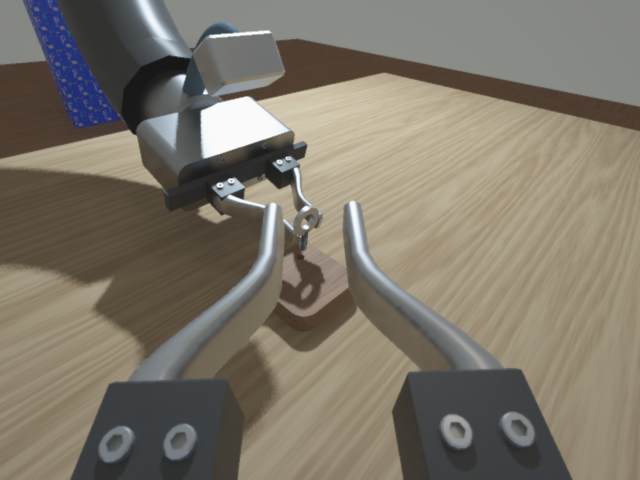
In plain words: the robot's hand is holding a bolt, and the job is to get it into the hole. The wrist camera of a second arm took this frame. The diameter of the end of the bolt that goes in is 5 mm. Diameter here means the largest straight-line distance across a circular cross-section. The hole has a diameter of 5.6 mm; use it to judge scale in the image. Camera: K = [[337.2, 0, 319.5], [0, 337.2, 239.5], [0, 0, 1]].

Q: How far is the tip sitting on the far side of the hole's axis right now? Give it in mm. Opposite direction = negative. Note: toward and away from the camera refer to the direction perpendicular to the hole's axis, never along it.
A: -1
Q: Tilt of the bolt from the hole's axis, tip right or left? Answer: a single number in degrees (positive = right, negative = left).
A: -4
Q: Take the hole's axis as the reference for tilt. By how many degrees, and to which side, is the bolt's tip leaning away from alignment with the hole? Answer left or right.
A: 4 degrees, left
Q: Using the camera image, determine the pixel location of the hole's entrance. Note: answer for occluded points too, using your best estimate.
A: (300, 257)
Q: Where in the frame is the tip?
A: (302, 248)
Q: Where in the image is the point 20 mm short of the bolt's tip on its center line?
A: (305, 224)
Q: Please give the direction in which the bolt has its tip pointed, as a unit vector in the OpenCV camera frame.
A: [-0.12, 0.77, 0.63]
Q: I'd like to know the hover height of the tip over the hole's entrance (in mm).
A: 8
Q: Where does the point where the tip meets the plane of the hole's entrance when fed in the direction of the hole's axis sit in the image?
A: (302, 258)
